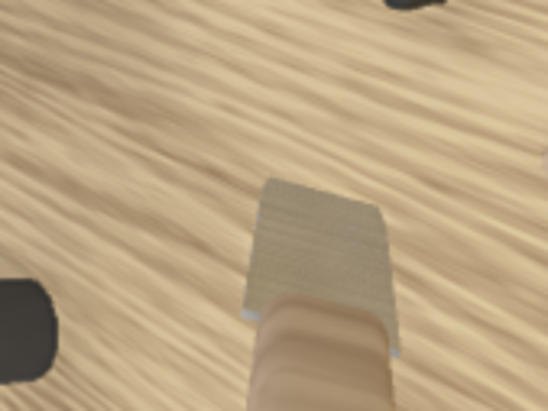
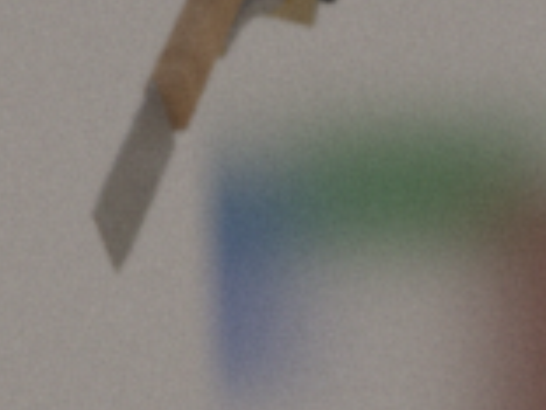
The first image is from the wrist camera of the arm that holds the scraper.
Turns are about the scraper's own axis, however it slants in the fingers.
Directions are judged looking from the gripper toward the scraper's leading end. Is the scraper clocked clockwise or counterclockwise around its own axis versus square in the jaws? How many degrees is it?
Clockwise, 16°
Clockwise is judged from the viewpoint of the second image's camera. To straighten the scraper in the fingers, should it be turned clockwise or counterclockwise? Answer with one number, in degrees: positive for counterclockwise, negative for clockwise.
-16
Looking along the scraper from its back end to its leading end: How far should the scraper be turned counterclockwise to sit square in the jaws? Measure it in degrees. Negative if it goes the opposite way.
16
